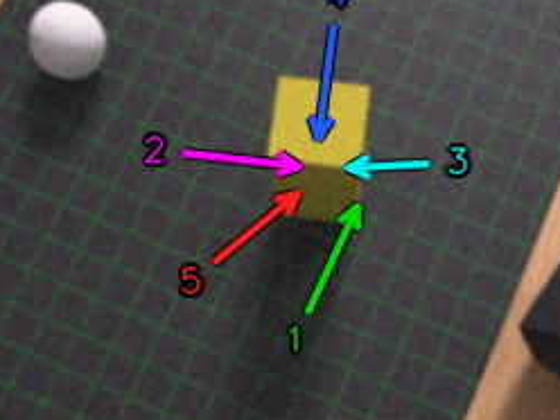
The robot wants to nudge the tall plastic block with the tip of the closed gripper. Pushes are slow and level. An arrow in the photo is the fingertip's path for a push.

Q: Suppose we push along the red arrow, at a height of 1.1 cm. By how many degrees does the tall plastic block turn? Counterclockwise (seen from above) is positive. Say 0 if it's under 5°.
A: 0

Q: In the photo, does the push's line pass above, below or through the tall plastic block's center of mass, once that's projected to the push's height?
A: Through it

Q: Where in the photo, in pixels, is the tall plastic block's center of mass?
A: (321, 157)

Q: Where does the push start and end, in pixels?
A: From (216, 260) to (296, 194)
